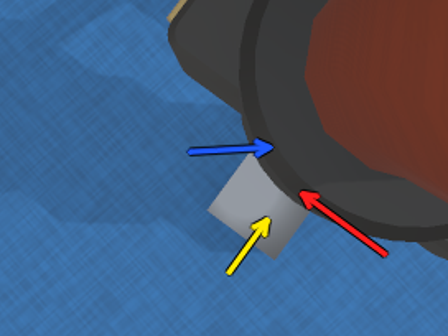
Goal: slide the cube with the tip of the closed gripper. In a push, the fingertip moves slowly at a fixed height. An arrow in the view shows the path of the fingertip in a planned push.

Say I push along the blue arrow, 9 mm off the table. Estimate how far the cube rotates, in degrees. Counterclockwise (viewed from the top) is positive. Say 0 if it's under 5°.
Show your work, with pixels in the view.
The push goes from (190, 151) to (269, 147).
In the view, it goes mostly right.
The center of mass is at (264, 200).
The push's line passes above the center of mass.
Pushing right, above the center of mass, turns it clockwise.
Answer: -34
